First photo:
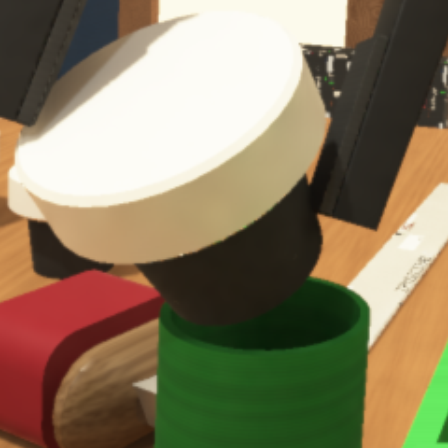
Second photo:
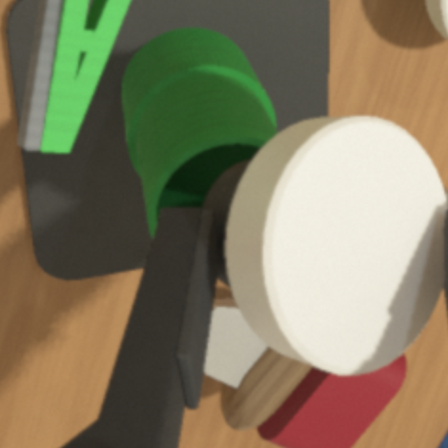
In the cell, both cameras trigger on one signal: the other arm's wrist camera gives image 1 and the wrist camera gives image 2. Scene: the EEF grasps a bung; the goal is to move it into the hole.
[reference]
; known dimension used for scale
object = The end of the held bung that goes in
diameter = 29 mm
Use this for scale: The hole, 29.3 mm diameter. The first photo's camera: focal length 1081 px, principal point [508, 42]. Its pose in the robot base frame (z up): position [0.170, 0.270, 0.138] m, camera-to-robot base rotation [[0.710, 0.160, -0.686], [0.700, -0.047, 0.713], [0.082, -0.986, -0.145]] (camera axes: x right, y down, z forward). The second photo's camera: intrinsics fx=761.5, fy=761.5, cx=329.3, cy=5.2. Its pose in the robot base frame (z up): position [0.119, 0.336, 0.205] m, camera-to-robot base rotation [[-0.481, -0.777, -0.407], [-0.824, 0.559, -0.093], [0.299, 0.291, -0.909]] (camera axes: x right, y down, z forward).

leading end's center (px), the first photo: [244, 260]
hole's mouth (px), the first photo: [267, 310]
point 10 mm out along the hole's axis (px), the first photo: [270, 249]
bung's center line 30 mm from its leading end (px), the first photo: [168, 114]
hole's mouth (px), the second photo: [228, 207]
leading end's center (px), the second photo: [255, 224]
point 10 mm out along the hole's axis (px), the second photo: [237, 235]
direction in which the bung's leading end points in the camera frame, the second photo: [-0.63, 0.14, 0.77]
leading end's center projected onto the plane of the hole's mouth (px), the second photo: [246, 201]
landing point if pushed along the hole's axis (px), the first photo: [242, 312]

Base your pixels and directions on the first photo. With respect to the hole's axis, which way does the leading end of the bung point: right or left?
right

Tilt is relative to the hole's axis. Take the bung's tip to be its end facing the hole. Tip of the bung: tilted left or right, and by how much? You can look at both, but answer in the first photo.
Right by 22°

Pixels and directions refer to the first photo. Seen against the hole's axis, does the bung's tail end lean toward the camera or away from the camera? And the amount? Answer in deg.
toward, 25 degrees

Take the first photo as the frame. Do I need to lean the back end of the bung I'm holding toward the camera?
No.

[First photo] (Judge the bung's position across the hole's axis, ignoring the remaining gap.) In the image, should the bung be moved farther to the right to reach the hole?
Yes

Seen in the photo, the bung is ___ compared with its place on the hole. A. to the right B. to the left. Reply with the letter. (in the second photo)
A
